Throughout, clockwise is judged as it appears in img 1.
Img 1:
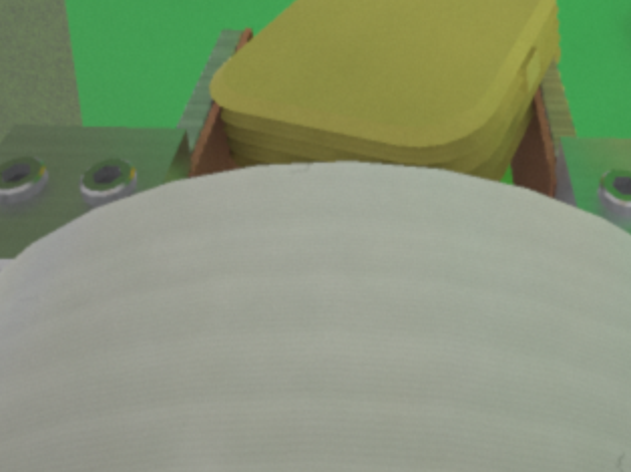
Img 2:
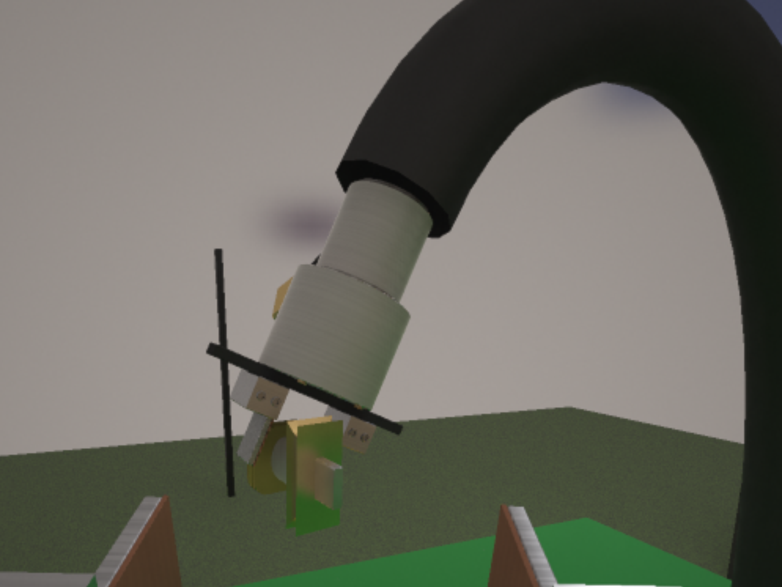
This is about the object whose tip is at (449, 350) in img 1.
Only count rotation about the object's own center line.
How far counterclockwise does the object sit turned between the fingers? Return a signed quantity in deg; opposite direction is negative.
-25
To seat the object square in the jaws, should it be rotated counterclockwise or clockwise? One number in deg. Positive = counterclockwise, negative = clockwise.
+25
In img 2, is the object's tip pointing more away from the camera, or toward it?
toward
